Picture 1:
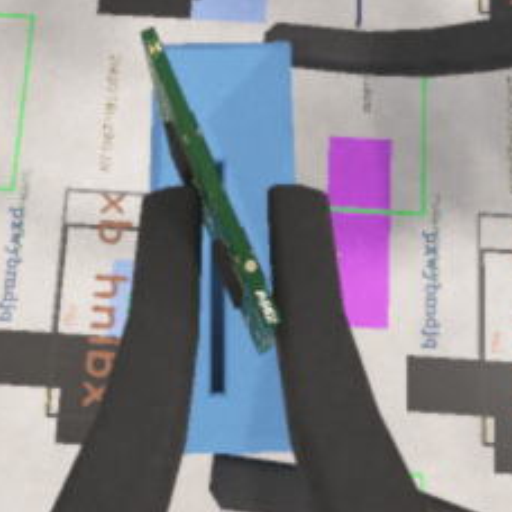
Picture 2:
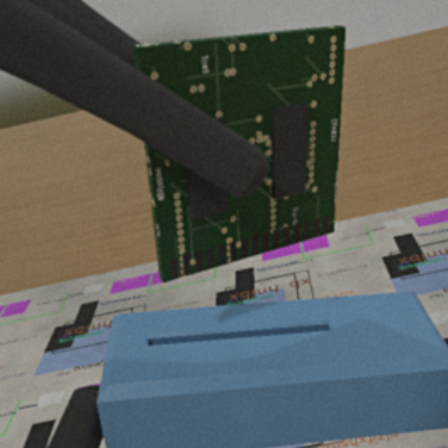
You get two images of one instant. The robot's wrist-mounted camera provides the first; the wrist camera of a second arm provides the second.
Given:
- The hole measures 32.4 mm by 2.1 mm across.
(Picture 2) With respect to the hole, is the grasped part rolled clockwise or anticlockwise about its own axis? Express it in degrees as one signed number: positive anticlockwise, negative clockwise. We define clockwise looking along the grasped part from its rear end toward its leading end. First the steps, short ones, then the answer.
Across its leading end, its midline runs from (161, 281) to (331, 231)
Matched to the hole, that would run from (154, 261) to (347, 248)
So it's rolled about 23° anticlockwise
Answer: 23
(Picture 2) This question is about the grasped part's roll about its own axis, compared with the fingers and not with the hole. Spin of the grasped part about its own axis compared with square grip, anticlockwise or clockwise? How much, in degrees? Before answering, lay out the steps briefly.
Across its leading end, its midline runs from (161, 281) to (331, 231)
Square in the fingers, that would run from (154, 261) to (347, 248)
So it's rolled about 23° anticlockwise
Answer: Anticlockwise, 23 degrees
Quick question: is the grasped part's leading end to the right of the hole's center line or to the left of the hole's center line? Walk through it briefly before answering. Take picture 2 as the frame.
Leading end at (252, 254), hole at (240, 332)
Gap along the axis ≈ 15.9 mm
Pushed straight in, it lands at (254, 331)
Its miss has a component of 13.7 px to the right
Scale that way ≈ 5.61 px/mm
Offset = 13.7 / 5.61 = 2.4 mm
Answer: Right
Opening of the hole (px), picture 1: (217, 270)
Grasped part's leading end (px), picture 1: (213, 232)
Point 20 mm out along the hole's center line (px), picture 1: (213, 246)
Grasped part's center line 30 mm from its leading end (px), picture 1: (207, 177)
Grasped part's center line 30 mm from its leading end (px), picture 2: (249, 70)
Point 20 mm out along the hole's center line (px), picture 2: (237, 233)
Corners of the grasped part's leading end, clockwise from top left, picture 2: (159, 279), (329, 229), (334, 233), (163, 284)
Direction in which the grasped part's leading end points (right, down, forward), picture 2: [-0.01, 0.88, 0.48]
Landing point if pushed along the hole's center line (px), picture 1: (216, 252)
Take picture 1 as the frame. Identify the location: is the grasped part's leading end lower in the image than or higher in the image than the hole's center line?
Higher
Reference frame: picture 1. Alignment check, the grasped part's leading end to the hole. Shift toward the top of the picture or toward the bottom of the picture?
Down
